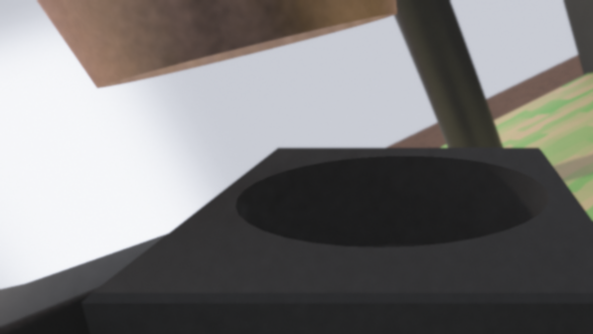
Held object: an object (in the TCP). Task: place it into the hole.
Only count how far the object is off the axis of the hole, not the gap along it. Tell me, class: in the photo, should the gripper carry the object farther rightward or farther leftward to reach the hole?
It should carry it farther rightward.

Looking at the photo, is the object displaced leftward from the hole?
Yes

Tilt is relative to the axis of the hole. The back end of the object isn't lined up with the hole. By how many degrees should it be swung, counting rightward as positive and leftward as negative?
+13.0°

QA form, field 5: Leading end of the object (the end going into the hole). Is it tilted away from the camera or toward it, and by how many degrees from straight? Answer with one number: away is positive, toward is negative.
-2.7°

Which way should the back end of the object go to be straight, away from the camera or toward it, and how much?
Toward the camera, 2.7 degrees.
